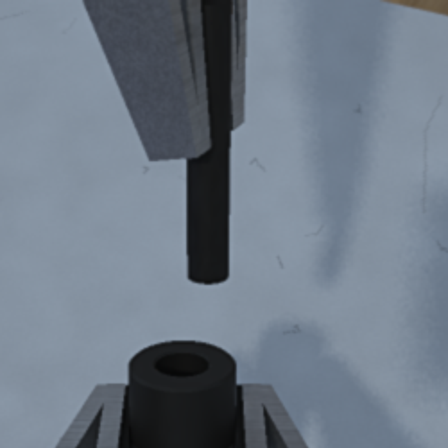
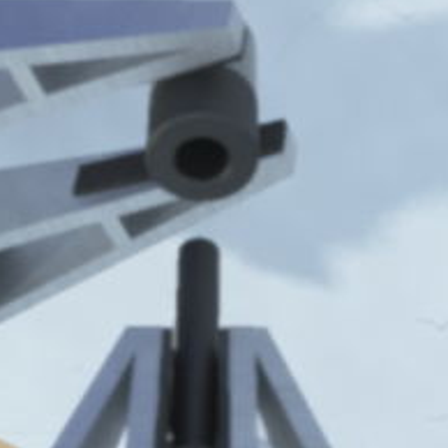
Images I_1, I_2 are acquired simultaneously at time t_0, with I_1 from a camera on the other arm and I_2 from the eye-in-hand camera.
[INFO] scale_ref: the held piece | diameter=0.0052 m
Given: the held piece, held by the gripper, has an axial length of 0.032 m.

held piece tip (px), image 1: (208, 276)
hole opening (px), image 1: (182, 363)
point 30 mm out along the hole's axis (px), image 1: (179, 136)
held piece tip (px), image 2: (198, 253)
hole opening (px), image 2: (202, 160)
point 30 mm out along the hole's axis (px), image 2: (198, 332)
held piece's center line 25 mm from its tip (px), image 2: (195, 409)
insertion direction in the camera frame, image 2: [0.02, -0.74, 0.67]
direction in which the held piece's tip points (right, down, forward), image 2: [0.02, -0.74, 0.67]
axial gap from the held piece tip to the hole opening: 13.1 mm
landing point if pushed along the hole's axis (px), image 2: (200, 183)
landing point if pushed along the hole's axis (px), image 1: (207, 368)
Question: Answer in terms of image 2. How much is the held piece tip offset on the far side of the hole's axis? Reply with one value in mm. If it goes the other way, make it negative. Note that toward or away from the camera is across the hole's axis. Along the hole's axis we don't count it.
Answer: 3.7
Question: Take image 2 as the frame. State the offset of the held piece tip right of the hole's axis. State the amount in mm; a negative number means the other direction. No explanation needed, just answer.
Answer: -0.2
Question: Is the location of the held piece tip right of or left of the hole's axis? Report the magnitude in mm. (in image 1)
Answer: right, 3.4 mm
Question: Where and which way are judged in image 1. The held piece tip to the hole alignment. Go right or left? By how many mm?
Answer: left, 3.4 mm
